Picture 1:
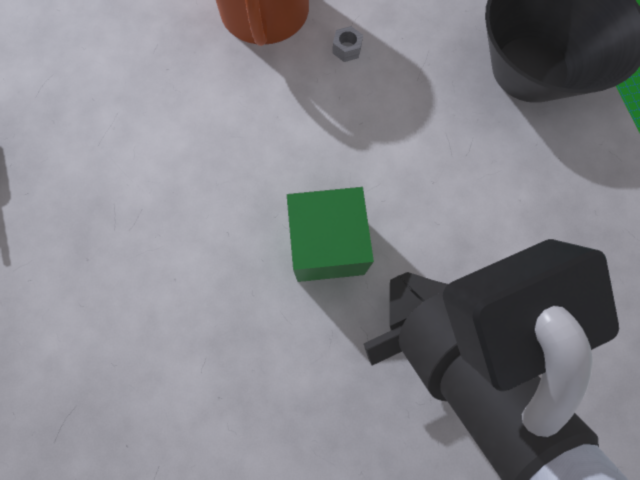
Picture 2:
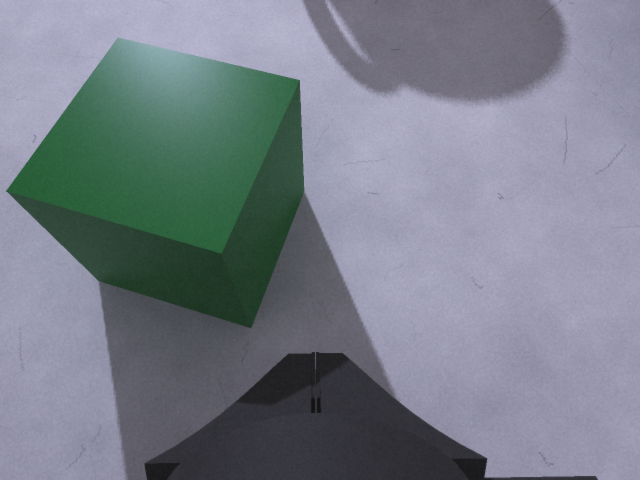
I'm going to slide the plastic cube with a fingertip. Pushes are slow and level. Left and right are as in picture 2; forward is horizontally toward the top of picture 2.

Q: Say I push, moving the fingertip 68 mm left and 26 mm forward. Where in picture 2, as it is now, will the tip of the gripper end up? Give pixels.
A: (91, 275)

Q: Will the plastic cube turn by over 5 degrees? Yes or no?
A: No
